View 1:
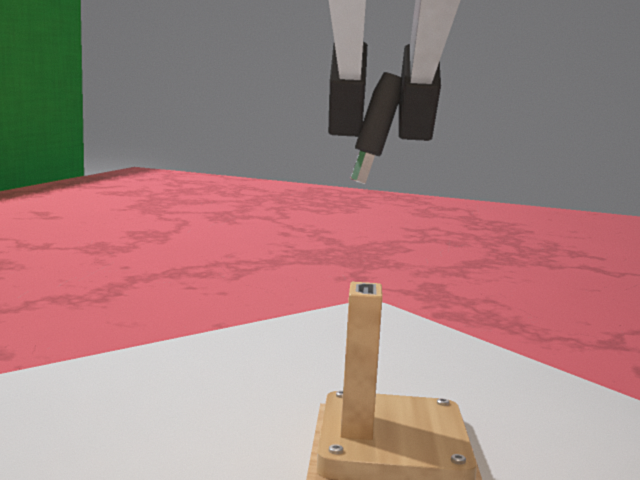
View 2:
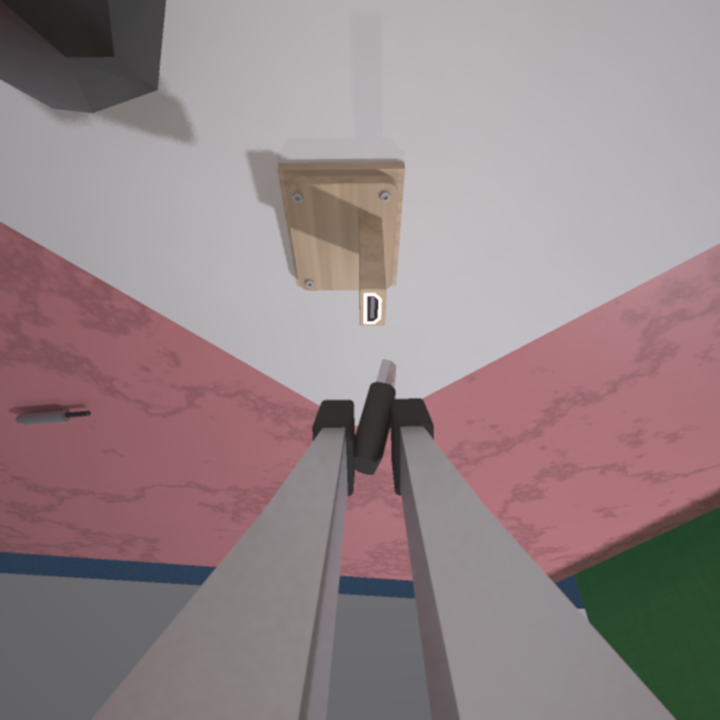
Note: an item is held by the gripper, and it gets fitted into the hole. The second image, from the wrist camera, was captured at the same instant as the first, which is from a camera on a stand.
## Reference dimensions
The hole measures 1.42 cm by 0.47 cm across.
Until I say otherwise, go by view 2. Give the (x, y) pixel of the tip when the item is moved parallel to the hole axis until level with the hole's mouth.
[385, 299]
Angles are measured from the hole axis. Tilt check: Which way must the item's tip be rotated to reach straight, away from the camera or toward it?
The tip must be rotated 2° away from the camera.
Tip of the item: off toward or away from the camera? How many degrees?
Toward, 2°
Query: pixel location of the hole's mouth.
[372, 309]
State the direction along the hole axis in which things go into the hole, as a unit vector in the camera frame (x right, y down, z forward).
[0.00, -0.79, 0.62]
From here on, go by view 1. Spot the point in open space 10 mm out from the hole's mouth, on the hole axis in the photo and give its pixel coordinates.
[368, 257]
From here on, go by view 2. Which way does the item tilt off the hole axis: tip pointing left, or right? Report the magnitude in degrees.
15° right
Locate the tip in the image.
[389, 372]
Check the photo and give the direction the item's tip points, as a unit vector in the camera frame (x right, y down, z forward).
[0.26, -0.79, 0.56]
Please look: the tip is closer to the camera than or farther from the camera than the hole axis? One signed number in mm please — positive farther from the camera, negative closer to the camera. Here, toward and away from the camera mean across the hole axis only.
-4.6
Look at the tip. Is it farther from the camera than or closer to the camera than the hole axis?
Closer
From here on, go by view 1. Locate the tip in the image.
[357, 181]
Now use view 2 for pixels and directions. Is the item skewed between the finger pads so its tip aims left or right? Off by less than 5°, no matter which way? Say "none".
Right
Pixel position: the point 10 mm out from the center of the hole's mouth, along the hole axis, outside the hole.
[373, 328]
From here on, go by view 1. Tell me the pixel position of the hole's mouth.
[366, 288]
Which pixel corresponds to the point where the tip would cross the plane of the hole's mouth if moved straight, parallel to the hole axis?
[350, 290]
